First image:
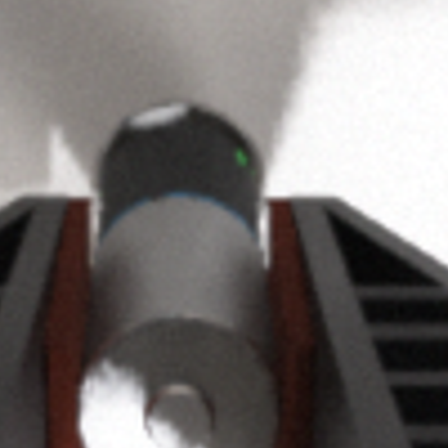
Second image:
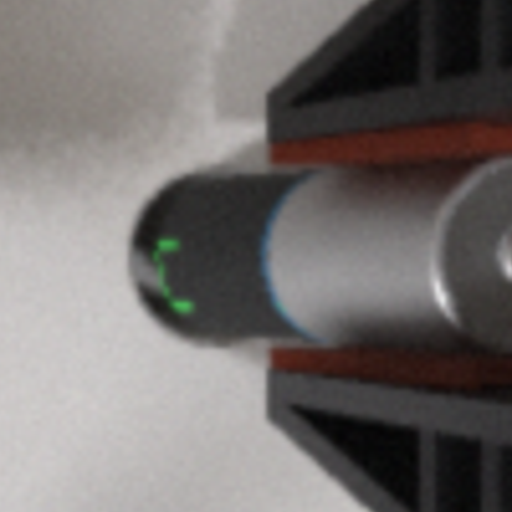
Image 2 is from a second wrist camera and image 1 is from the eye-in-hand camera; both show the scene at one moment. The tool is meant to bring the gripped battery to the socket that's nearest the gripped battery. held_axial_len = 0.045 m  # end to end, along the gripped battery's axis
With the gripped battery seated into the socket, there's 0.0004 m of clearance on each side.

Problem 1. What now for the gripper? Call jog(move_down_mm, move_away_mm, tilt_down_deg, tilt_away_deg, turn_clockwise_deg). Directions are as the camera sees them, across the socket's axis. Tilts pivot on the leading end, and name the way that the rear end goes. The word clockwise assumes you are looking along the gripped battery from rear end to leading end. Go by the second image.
jog(0.0, -0.1, 0, 0, 0)
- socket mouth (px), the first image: (179, 187)
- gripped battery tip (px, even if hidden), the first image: (179, 196)
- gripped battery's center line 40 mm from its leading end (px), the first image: (179, 387)
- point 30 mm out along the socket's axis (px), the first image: (179, 316)
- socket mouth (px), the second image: (215, 255)
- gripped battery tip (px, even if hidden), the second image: (231, 255)
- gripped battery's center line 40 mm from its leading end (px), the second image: (493, 256)
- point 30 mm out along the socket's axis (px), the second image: (395, 255)
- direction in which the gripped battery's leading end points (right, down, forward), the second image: [-0.40, 0.00, 0.92]
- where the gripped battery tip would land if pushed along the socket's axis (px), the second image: (216, 255)
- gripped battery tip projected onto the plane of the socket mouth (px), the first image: (179, 185)
